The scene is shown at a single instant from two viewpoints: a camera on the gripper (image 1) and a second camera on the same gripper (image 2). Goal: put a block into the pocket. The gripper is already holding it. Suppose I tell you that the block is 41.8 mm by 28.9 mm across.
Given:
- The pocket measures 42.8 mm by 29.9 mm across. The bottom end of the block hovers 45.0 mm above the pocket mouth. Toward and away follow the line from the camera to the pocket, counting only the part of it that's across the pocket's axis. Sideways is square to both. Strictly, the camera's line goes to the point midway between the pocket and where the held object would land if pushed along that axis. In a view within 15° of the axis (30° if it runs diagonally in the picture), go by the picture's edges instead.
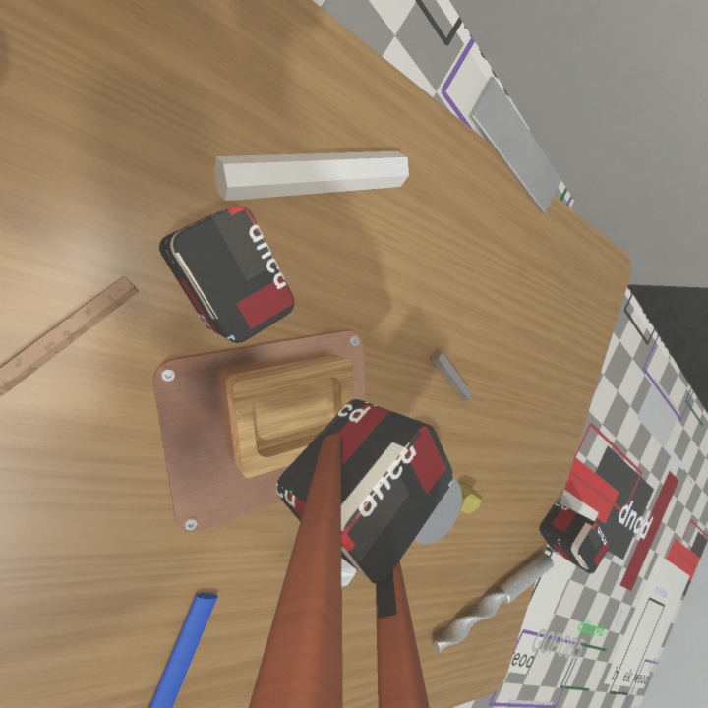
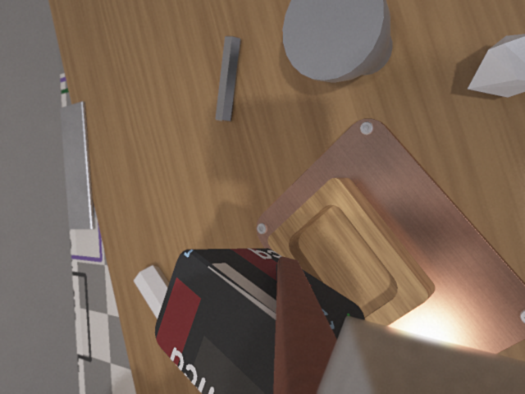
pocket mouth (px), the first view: (300, 416)
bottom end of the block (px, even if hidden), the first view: (333, 462)
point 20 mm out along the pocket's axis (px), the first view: (321, 431)
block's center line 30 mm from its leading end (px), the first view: (398, 499)
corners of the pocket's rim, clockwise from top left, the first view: (250, 394), (340, 374), (343, 434), (257, 460)
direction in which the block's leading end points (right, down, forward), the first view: [-0.66, -0.15, 0.74]
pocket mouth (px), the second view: (339, 265)
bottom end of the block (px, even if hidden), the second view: (294, 317)
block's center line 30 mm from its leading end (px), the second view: (220, 334)
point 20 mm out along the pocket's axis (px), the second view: (315, 276)
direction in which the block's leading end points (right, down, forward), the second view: [0.63, 0.08, 0.77]
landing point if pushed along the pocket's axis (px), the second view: (352, 283)
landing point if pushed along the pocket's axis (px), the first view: (282, 421)
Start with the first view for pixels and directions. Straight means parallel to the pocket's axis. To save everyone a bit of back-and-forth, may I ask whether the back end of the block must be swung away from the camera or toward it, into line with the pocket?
Toward
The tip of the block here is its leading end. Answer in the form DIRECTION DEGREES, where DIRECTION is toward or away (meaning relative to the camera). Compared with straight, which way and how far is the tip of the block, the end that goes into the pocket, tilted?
toward 7
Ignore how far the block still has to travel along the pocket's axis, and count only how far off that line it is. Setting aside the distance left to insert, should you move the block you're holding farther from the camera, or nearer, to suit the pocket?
Farther
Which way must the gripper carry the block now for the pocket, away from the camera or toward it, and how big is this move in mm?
Away from the camera, 6 mm.
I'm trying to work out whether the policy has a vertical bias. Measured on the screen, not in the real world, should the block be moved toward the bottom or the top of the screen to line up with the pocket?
Top
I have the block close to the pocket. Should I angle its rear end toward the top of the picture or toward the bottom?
Bottom
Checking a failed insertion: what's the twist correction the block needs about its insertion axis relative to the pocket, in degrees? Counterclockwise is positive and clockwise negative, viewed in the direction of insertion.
-29°
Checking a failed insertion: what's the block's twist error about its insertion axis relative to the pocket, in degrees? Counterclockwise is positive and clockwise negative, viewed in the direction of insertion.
29°
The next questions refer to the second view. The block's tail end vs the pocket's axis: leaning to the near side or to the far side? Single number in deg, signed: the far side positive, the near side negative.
1
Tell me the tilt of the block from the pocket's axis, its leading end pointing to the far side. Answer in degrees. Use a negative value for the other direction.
-1
